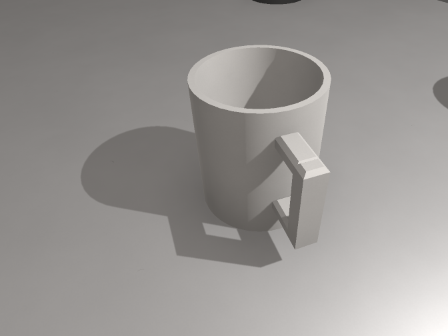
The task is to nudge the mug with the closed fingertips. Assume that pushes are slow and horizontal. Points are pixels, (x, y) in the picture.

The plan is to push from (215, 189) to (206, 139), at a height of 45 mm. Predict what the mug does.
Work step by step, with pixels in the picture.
In the picture, it goes mostly up.
The center of mass is at (262, 151). Projected to the push's height, it's at (262, 137).
The push's line passes left of the center of mass.
Pushing up, left of the center of mass, turns it clockwise.
Answer: It slides, and turns clockwise by about 30° (seen from above).
